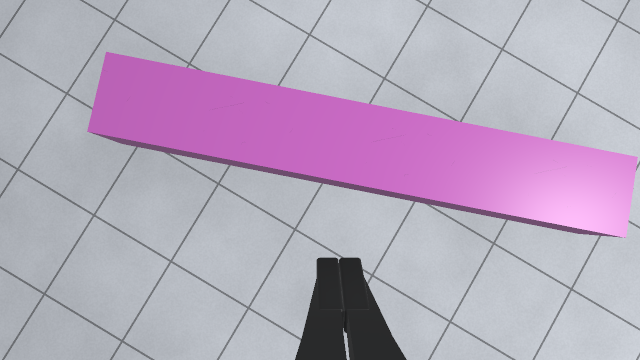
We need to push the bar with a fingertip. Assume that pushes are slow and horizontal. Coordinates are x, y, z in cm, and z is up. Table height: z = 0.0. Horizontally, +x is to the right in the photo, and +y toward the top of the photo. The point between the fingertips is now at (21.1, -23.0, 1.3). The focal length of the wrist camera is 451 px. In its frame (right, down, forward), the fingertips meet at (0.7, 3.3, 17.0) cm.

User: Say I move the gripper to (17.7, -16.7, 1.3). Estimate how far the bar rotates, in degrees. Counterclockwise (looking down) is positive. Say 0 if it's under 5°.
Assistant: -16
